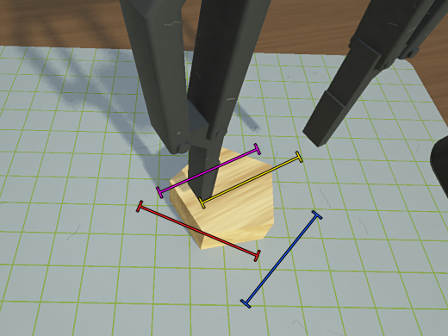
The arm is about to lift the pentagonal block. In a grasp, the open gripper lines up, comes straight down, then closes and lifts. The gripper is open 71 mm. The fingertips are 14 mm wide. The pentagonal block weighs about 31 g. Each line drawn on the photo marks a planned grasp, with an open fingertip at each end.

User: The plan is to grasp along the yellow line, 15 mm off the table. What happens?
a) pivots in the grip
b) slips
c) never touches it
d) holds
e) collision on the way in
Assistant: e
